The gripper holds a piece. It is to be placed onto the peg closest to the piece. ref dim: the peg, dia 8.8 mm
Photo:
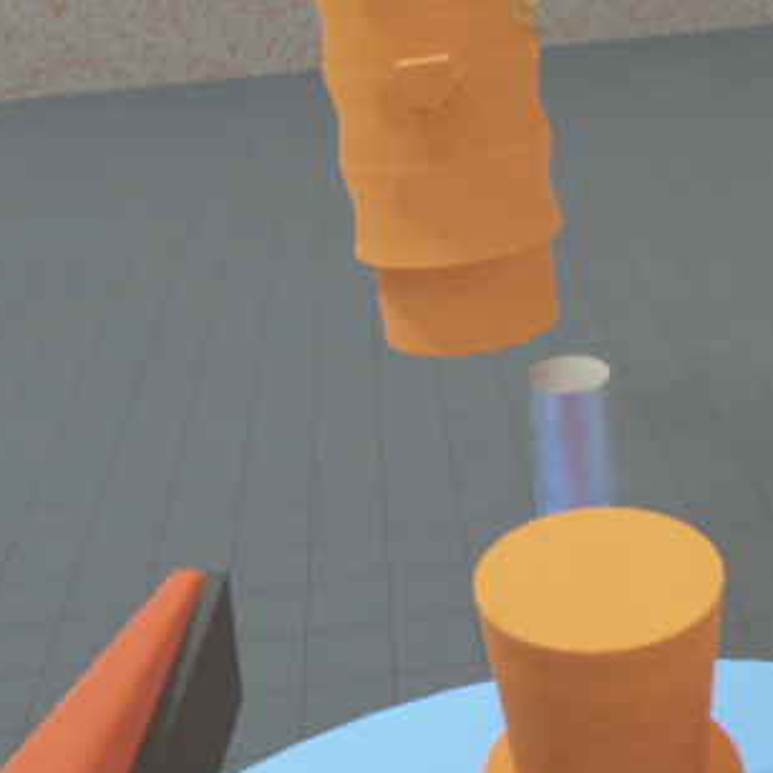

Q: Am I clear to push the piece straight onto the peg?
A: No. Tilt the piece's back end 3 degrees right and 4 degrees toward the camera, pivoting on its bottom. Move the piece 9.6 mm right and 5.6 mm toward the camera. Then slide it straight on.
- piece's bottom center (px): (472, 326)
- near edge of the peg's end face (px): (571, 392)
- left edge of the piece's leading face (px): (387, 337)
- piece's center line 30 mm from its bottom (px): (430, 47)
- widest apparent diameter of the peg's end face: 83 px
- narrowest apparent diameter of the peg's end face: 36 px
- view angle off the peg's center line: 64 degrees
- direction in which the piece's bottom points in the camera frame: [0.13, 0.95, 0.29]
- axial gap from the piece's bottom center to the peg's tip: 3.9 mm
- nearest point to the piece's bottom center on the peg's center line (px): (565, 339)
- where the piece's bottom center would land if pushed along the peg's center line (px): (476, 359)
